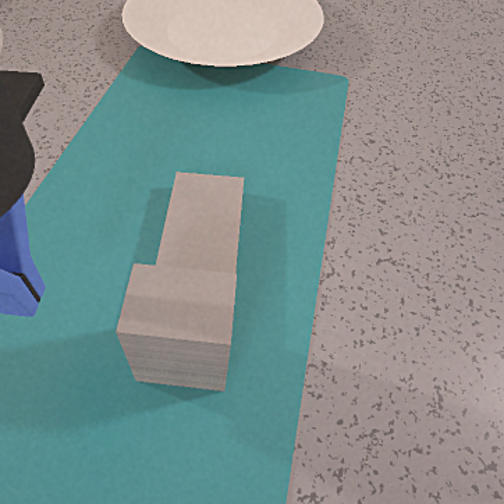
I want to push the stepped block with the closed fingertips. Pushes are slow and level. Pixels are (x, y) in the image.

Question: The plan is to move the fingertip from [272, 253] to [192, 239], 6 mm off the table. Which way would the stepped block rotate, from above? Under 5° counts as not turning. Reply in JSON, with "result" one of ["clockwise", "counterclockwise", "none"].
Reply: {"result": "counterclockwise"}
